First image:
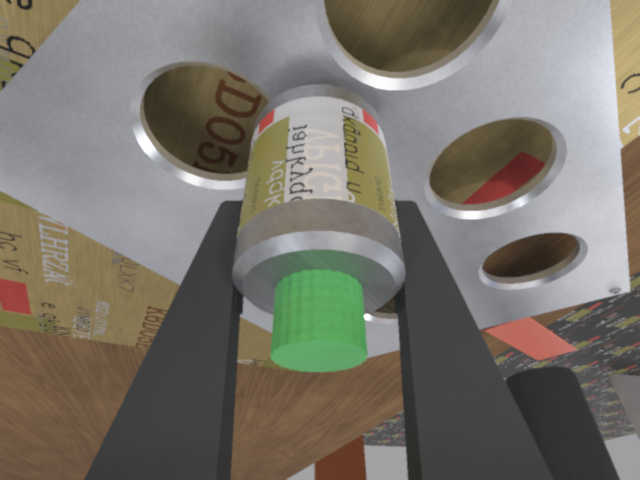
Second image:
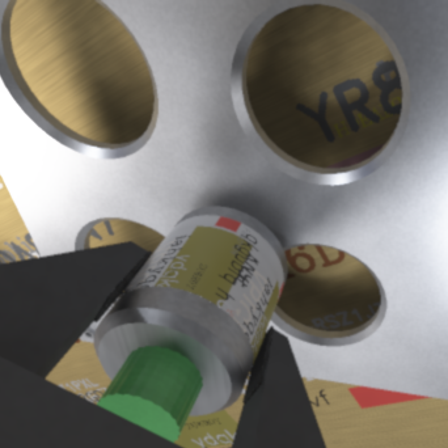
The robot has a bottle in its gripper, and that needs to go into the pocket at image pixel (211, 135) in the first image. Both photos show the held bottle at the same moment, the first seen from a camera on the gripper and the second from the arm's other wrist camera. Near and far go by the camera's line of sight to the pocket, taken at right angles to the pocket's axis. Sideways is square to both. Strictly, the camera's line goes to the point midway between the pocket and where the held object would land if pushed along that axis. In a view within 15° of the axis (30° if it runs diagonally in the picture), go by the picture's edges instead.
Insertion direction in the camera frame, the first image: [-0.02, -0.78, 0.62]
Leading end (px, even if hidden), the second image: (231, 255)
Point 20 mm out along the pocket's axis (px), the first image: (196, 191)
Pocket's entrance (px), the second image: (320, 299)
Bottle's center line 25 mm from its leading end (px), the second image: (197, 316)
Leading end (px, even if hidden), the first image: (318, 137)
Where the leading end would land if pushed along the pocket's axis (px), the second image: (235, 248)
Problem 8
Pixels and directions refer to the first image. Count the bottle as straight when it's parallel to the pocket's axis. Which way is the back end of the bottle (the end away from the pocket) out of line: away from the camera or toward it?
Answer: Away from the camera
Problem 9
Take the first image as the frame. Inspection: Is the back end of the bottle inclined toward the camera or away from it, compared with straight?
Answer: The back end is inclined 3° away from the camera.
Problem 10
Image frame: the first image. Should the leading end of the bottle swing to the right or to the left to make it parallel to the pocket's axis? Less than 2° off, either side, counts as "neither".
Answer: neither
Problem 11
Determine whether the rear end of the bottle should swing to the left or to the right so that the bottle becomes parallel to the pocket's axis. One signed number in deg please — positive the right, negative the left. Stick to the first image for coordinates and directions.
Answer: 0
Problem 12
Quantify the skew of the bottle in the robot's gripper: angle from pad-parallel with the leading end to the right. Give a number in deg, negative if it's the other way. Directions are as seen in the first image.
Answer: 0
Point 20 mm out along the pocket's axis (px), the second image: (303, 349)
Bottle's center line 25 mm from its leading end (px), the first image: (318, 216)
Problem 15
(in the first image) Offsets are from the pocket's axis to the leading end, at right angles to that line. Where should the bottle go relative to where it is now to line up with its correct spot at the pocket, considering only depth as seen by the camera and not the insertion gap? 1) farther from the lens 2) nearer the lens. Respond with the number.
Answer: 1
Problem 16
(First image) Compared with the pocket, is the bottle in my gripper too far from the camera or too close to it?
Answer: It's too close to the camera.
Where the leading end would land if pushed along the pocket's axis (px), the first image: (318, 129)
